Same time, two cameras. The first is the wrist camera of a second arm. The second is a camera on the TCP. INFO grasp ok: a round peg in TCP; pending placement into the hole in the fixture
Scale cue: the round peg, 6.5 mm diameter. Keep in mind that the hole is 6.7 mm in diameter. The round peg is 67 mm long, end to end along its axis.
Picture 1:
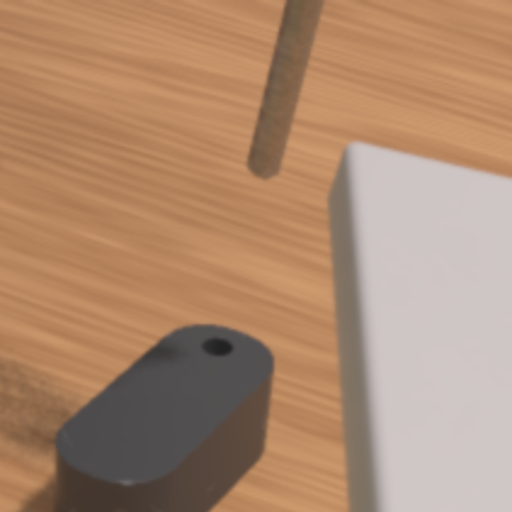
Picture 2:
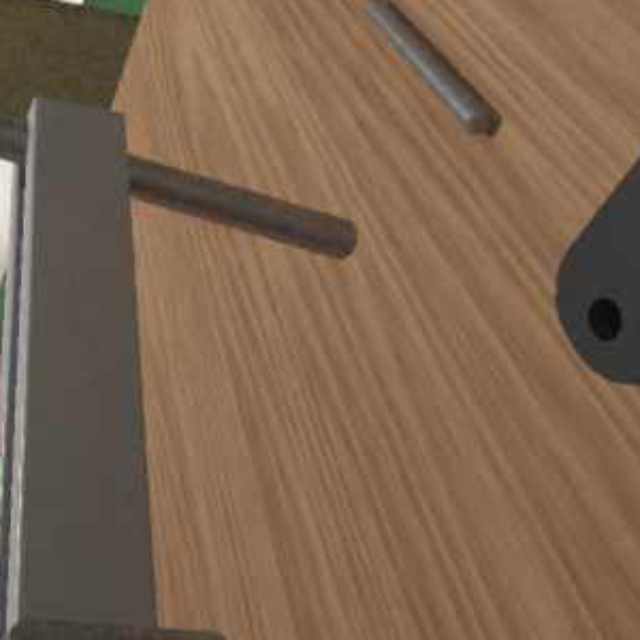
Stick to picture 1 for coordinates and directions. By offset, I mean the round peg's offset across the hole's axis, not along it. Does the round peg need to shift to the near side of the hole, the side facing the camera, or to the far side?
far

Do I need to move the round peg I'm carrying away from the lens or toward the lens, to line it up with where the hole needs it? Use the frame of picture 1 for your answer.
I need to move it away from the lens.

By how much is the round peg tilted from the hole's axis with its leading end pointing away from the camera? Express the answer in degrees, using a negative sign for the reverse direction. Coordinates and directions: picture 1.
5.9

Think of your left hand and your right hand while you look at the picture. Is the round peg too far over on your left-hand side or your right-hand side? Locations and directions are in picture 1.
It's too far over on the right-hand side.

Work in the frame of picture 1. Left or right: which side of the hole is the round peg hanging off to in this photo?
right

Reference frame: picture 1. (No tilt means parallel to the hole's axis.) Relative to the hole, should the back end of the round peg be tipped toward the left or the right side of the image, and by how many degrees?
Toward the left side, 7.3 degrees

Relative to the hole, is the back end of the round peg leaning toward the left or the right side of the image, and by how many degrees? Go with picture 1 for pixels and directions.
Toward the right side, 7.3 degrees
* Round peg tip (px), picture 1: (261, 171)
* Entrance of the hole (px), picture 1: (217, 347)
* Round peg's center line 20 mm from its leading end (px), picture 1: (285, 77)
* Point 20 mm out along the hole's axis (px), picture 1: (225, 261)
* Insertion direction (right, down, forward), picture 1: [-0.08, 0.75, 0.66]
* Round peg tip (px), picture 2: (350, 241)
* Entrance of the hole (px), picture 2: (604, 319)
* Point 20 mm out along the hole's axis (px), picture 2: (493, 303)
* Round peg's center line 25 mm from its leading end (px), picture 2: (198, 196)
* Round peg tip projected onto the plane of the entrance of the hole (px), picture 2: (586, 278)
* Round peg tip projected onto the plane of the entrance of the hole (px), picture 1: (242, 362)
